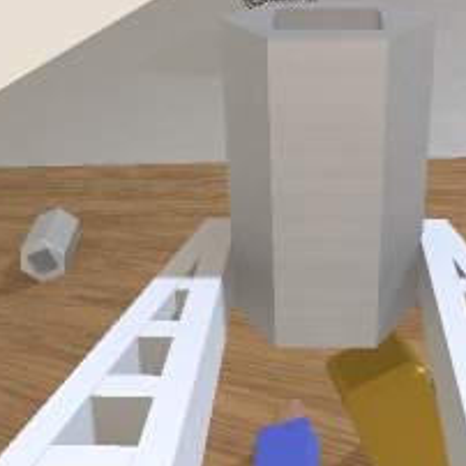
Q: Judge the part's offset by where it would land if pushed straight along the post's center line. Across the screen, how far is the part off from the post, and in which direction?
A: 3 mm to the left
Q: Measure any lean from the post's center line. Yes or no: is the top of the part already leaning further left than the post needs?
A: no
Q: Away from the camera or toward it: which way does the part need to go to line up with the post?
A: toward
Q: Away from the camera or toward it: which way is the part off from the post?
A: away
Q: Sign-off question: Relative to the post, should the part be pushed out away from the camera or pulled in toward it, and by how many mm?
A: In toward the camera, 2 mm
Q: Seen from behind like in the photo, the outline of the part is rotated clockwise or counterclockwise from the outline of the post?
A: clockwise
